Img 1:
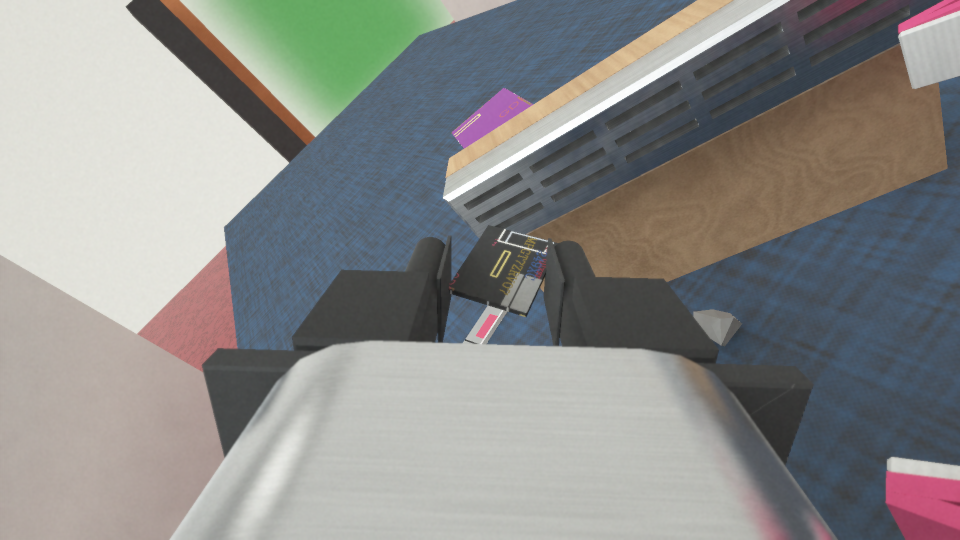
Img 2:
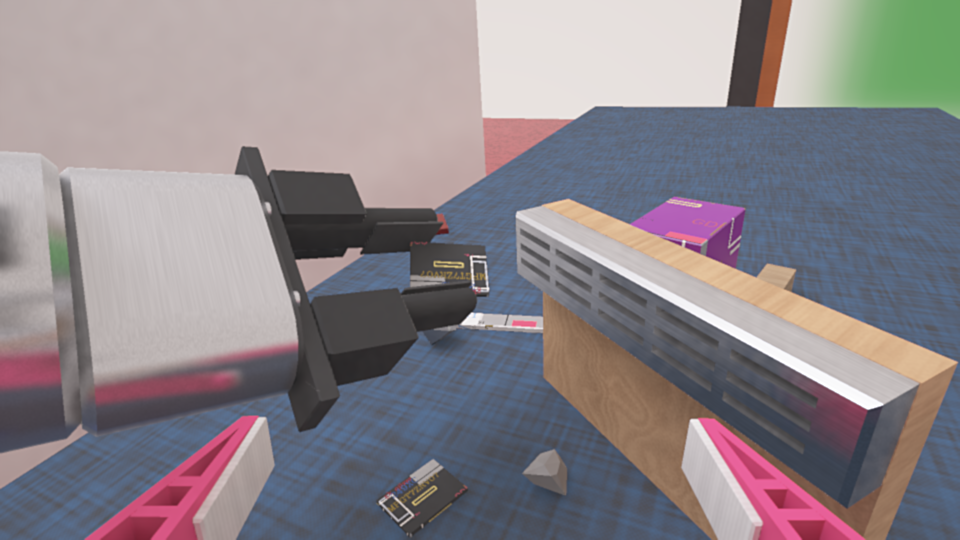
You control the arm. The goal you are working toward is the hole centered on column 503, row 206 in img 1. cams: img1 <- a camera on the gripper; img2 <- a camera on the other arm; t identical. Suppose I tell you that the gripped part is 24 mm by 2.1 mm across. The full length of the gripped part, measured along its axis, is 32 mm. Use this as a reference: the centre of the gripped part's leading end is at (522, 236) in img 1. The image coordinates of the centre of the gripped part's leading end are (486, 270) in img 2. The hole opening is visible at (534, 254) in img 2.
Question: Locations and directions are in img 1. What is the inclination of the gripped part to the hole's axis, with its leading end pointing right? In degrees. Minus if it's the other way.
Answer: 20
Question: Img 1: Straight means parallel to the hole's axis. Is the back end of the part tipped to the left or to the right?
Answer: left
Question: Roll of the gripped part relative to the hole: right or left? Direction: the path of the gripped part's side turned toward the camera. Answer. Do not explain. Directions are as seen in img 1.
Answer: right
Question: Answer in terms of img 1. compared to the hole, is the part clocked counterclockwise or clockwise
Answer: clockwise
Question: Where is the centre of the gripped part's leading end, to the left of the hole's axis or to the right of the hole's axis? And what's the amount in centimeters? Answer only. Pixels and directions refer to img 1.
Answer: 0.67 cm right
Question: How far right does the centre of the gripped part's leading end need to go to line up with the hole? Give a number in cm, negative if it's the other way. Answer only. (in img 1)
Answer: -0.67
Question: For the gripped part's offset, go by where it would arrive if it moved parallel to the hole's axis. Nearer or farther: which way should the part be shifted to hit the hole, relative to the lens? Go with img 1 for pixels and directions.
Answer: Farther
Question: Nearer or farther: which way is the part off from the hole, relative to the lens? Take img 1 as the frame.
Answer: Nearer
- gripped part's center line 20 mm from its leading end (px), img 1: (500, 275)
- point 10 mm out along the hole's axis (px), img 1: (503, 221)
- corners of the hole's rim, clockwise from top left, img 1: (474, 218), (529, 187), (534, 193), (479, 223)
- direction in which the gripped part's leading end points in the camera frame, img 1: [0.38, -0.63, 0.67]
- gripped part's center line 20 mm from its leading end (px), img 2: (439, 268)
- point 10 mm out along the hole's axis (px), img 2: (515, 259)
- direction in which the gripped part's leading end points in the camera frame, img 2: [0.98, 0.04, 0.21]
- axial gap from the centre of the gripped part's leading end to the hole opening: 2.99 cm
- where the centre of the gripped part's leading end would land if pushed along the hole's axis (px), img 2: (547, 254)
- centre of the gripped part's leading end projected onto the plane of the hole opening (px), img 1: (521, 185)
